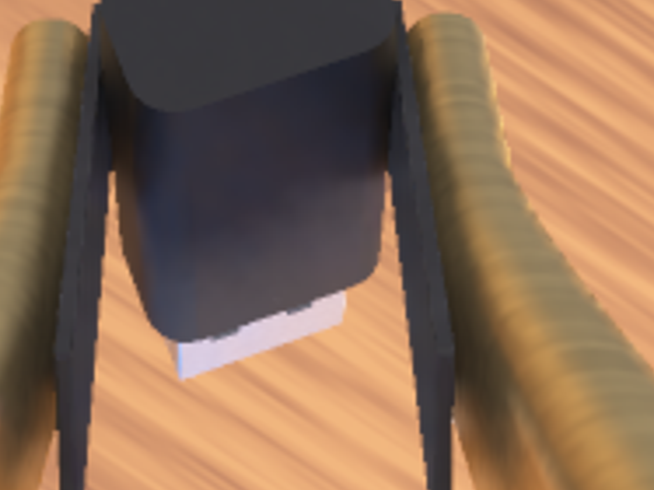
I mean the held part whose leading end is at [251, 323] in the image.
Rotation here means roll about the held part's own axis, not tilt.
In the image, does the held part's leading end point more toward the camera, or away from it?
Away
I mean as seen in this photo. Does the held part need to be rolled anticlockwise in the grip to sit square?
No
